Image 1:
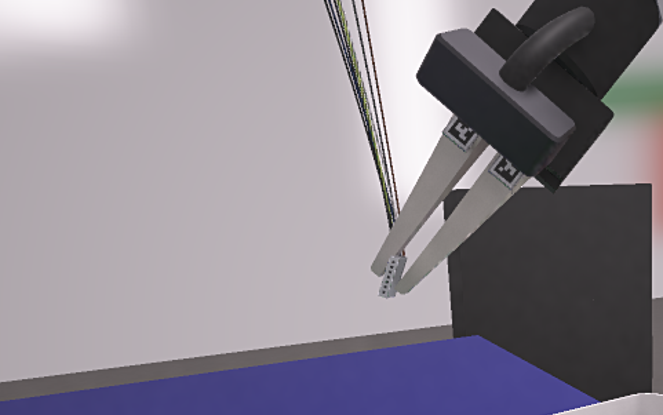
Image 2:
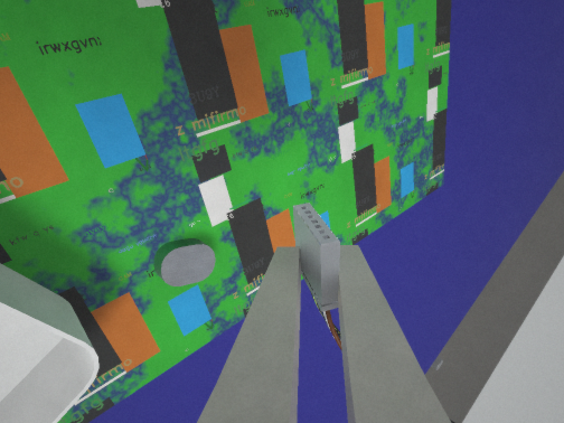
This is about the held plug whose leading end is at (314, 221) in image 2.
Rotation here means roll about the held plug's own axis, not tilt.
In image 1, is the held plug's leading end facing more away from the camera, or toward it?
Toward

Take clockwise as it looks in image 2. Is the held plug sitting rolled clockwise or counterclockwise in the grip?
Counterclockwise

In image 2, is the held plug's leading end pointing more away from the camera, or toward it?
Toward
